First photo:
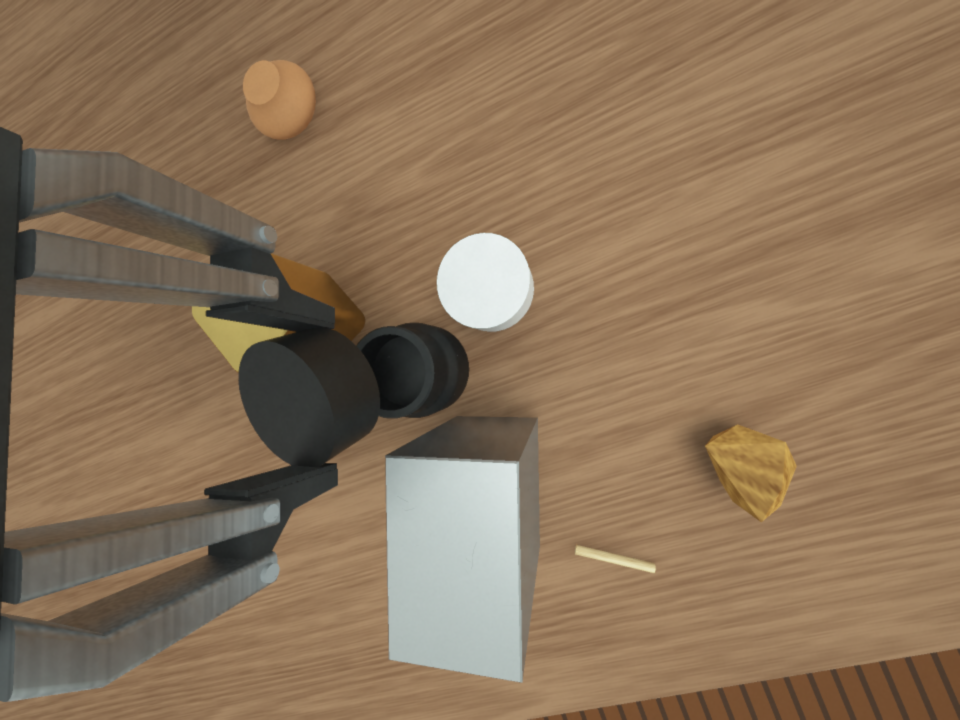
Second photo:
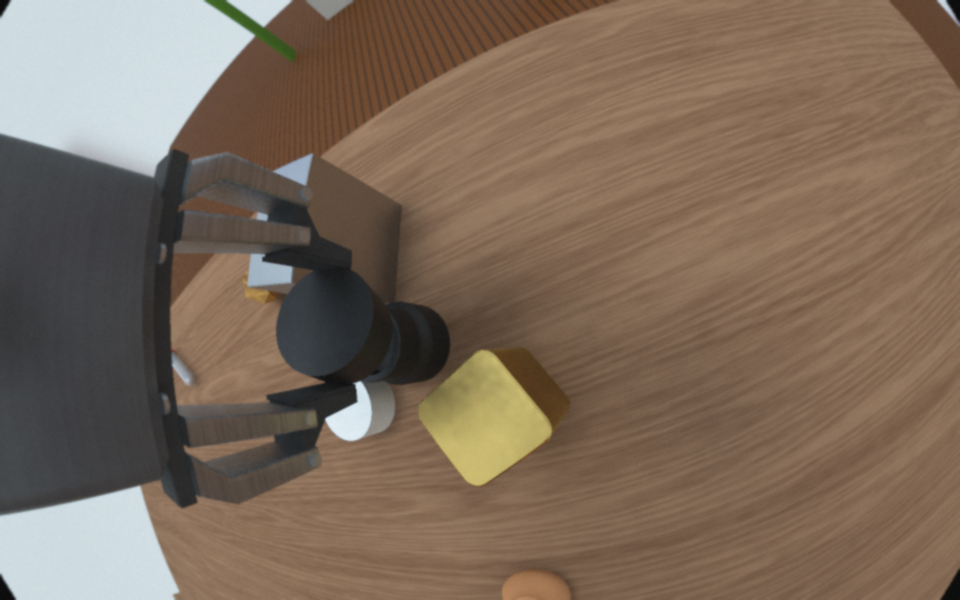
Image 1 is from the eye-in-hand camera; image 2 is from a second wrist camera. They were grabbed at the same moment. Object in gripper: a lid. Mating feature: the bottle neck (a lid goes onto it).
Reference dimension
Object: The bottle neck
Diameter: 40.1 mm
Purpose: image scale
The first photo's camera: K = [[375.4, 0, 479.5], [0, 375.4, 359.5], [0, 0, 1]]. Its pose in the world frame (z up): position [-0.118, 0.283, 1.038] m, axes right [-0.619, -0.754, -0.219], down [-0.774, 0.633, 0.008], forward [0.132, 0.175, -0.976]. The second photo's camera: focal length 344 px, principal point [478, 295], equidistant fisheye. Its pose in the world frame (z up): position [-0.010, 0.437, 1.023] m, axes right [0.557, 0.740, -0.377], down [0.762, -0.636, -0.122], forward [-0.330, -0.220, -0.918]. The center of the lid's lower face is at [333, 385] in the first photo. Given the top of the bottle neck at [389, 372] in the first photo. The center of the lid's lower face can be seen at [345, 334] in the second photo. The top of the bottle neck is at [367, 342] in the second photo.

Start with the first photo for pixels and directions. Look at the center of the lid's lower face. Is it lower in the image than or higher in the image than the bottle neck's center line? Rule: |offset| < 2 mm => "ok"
lower
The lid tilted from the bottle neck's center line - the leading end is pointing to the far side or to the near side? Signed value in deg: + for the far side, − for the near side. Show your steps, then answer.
Leading end at [333, 385]
20 mm back along its center line: [284, 407]
If it were straight, that would be at [294, 390]
The difference has a component of 14.8 px to the far side
At about 2.72 px/mm, that's 14.8 / 2.72 = 5.4 mm
Its tail end leans asin(5.4 / 20) = 16° that way, so its leading end points to the near side
Answer: -16
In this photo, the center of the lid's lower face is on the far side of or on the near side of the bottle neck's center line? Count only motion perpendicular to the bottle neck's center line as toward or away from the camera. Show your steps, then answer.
The first photo: leading end at [333, 385], bottle neck at [389, 372]
The second photo: leading end at [345, 334], bottle neck at [367, 342]
Let g be the gap along the axis, d the offset away from the first photo's camera, and s the offset downward in the first photo
s ≈ 2.8 mm
In the first photo it looks 20.4 mm out along the axis: 0.44 g + 0.9 d - 0.02 s = 20.4
In the second photo it looks 9.8 mm out along the axis: 0.65 g - 0.76 d + 0.04 s = 9.8
Solving: g = 26.4 mm, d = 9.8 mm
Answer: far side
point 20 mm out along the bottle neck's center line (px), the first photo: [365, 374]
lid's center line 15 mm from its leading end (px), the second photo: [327, 323]
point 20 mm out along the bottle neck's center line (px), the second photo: [339, 342]
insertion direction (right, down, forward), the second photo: [0.38, 0.12, 0.92]
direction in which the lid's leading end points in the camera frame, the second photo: [0.11, 0.40, 0.91]
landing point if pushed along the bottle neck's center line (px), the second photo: [382, 336]
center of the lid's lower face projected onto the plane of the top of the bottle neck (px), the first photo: [369, 381]
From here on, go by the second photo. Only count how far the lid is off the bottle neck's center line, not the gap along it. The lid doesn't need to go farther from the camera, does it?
Yes, it does.
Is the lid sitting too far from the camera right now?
No
